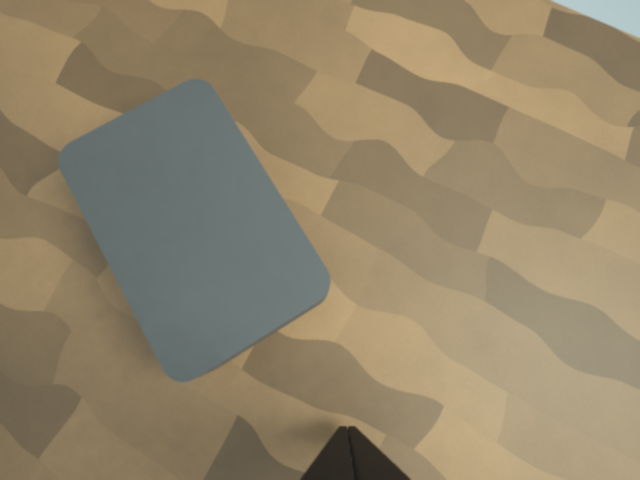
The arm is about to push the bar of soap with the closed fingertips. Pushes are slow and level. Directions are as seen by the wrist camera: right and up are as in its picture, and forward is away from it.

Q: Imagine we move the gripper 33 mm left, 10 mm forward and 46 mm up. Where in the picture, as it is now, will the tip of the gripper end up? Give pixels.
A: [250, 295]

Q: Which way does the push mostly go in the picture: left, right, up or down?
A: up

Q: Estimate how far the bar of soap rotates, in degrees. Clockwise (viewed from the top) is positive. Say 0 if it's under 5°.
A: 0

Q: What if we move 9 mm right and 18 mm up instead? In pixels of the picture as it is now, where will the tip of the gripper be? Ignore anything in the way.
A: [374, 384]

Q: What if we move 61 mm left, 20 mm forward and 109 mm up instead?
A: [183, 126]

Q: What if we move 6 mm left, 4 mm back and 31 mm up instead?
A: [329, 349]

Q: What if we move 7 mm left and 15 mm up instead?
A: [325, 395]

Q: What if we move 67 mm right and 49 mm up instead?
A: [550, 290]

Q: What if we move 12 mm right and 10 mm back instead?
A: [387, 457]
